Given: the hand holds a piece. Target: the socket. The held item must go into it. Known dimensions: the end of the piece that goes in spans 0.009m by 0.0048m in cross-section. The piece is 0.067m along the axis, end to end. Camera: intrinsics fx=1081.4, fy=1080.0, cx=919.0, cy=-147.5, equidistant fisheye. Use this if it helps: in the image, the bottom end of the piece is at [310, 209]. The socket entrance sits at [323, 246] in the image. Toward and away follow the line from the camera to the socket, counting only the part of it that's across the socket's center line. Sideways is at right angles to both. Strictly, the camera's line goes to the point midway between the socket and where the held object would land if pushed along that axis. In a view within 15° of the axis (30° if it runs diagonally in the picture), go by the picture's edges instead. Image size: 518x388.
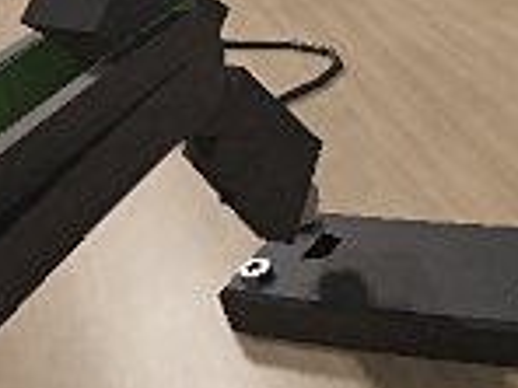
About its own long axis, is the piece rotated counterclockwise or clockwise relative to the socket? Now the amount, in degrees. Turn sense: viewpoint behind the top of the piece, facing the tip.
Can't tell exactly from this view: probably between 17.0° clockwise and 15.0° counterclockwise. A closer look or another angle would help.
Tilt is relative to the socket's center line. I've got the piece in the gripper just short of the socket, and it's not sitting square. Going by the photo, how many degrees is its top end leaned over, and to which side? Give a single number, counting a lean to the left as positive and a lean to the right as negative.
18.2°
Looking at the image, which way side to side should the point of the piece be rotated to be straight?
Left
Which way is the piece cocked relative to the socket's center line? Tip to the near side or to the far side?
Far side
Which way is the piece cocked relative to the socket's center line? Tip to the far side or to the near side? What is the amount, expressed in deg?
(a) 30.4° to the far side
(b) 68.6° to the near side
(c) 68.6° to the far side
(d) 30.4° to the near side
a
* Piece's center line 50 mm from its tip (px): [154, 43]
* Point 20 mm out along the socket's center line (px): [292, 141]
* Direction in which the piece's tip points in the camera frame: [-0.01, 0.68, 0.74]
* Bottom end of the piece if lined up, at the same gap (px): [312, 212]
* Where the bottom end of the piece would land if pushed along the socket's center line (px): [320, 243]
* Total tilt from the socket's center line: 35.0°
